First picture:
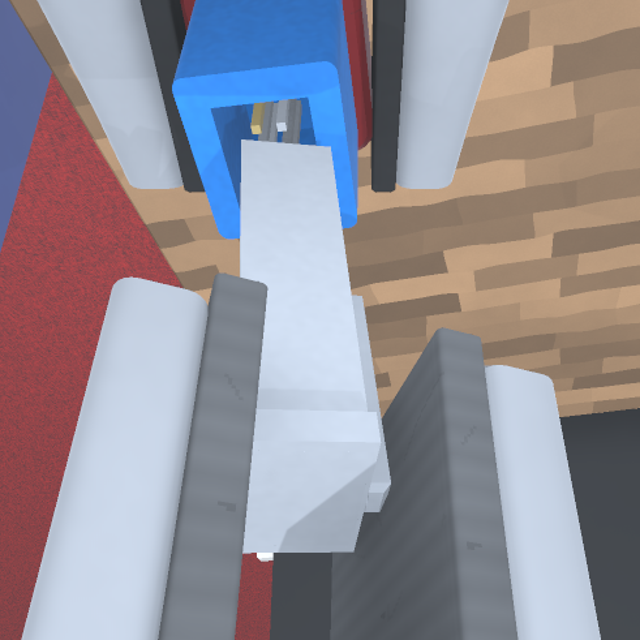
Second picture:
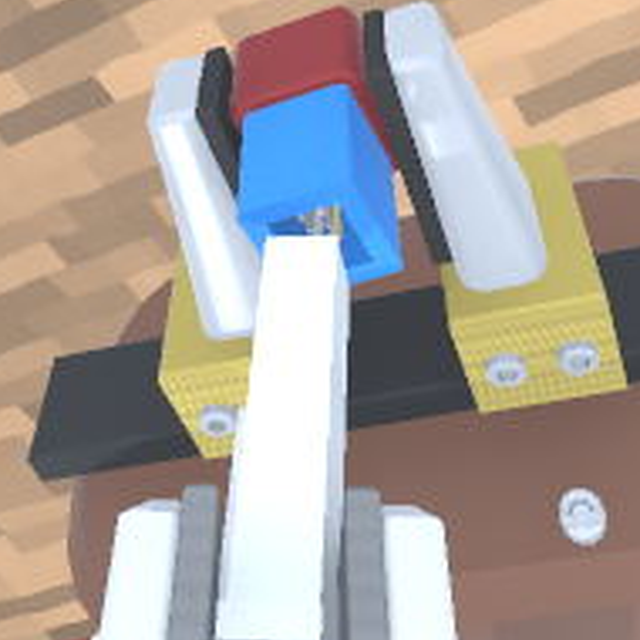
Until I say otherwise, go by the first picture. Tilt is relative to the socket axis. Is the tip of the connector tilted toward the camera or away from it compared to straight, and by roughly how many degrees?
Away from the camera, 5°
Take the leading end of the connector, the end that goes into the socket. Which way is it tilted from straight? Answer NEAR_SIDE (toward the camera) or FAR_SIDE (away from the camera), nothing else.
FAR_SIDE
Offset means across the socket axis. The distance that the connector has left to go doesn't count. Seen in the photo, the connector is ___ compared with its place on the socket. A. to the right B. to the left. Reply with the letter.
A
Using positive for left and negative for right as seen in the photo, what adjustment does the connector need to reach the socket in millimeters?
+1.1 mm
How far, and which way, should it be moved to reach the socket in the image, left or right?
1.1 mm left
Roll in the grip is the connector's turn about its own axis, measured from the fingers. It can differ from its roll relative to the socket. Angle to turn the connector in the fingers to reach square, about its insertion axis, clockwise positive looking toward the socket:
+11°
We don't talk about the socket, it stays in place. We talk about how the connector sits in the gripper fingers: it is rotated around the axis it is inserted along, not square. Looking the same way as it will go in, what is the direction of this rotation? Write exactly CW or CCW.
CCW
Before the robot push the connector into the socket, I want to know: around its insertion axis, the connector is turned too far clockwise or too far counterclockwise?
Too far clockwise
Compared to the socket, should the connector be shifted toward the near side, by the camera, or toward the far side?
Toward the near side, 1.1 mm.
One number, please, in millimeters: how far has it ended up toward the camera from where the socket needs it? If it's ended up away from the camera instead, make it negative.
-1.1 mm
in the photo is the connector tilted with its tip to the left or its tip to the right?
left
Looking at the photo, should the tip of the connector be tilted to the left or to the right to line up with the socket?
To the right.
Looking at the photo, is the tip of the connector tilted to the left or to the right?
To the left.
